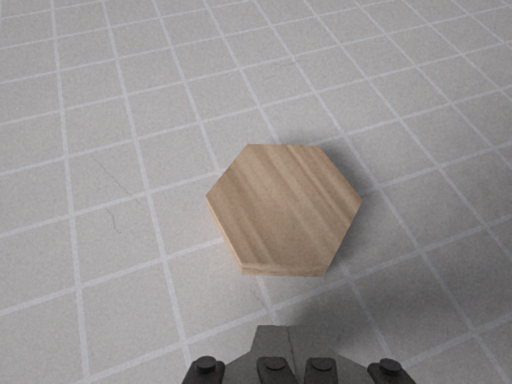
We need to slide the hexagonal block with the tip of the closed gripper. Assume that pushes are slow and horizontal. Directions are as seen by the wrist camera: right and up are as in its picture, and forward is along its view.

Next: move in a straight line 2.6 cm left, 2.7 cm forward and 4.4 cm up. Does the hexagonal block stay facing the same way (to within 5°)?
No
